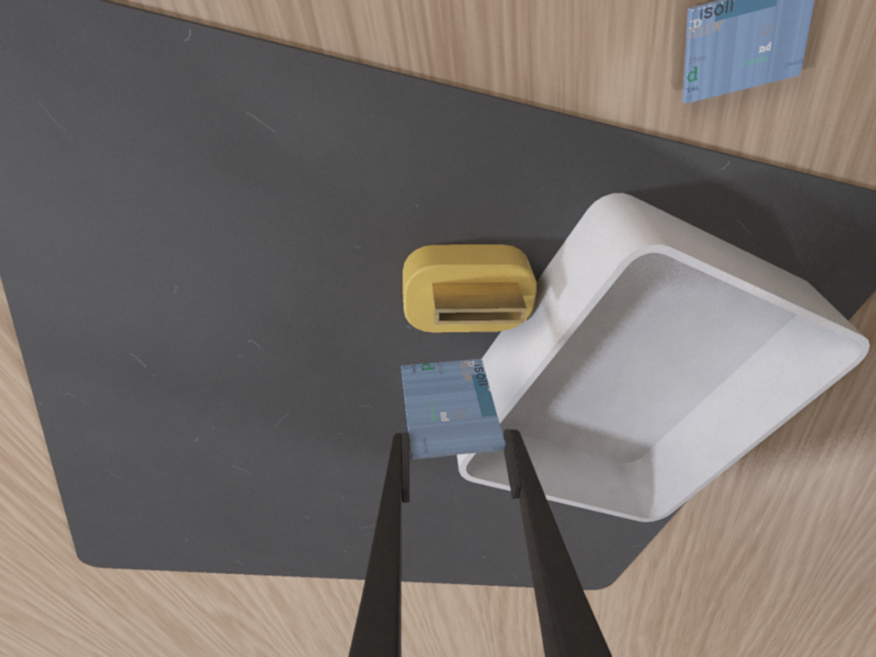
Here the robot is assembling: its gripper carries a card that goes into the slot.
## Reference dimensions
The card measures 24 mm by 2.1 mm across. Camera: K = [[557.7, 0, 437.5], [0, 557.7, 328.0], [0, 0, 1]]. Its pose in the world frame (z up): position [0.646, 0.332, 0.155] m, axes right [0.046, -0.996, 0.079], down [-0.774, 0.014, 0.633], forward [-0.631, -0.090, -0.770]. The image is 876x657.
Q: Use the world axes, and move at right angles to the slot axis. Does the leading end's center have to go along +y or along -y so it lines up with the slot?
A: -y

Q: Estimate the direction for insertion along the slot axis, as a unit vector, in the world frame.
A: [0.00, 0.00, -1.00]

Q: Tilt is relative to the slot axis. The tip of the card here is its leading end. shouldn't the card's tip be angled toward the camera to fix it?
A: no

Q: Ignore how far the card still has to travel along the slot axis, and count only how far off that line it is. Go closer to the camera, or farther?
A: Closer.

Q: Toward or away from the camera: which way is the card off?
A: Away from the camera

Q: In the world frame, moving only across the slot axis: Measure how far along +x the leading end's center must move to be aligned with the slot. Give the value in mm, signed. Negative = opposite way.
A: 9.2

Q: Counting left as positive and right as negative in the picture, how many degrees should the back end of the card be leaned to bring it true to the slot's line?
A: 3°

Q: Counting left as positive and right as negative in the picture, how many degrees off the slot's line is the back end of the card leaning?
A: -3°

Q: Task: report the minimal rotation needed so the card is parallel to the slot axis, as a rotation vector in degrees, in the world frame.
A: [-3, 1, 0]

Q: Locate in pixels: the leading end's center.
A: (441, 364)

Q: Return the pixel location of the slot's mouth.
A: (480, 316)

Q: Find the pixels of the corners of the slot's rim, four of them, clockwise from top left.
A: (439, 312), (521, 311), (520, 320), (438, 321)

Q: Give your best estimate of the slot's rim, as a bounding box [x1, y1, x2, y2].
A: [438, 311, 521, 321]

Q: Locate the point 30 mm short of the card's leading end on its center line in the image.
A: (457, 446)

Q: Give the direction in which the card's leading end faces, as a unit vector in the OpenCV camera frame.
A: [-0.13, -0.65, 0.75]

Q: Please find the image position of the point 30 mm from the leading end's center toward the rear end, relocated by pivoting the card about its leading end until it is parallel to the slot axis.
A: (451, 444)

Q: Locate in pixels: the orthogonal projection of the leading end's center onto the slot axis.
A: (485, 340)

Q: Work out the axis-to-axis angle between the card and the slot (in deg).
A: 3°
